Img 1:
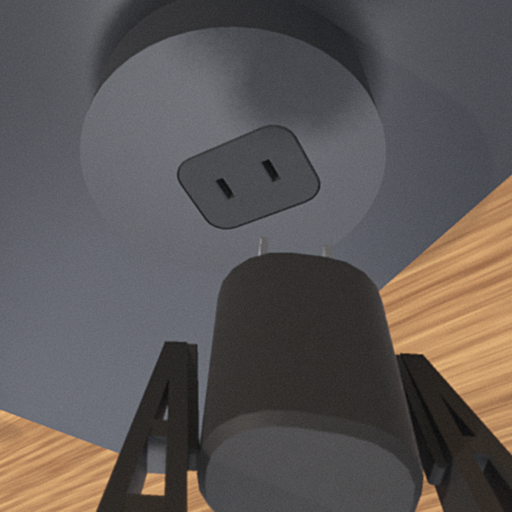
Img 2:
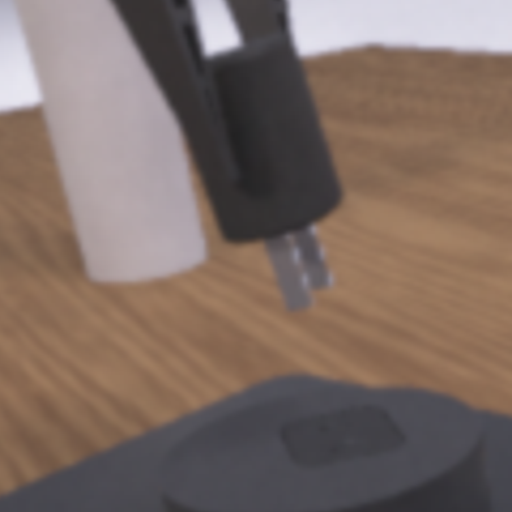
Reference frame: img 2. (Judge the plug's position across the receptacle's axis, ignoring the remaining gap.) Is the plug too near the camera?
No
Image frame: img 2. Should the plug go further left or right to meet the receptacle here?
right
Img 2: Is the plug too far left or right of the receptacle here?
left
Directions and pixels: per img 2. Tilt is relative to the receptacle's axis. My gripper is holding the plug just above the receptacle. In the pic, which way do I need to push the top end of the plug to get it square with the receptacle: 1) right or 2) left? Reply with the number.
1
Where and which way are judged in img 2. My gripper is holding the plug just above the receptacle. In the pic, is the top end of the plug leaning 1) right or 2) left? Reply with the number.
2
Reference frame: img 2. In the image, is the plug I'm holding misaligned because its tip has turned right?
Yes
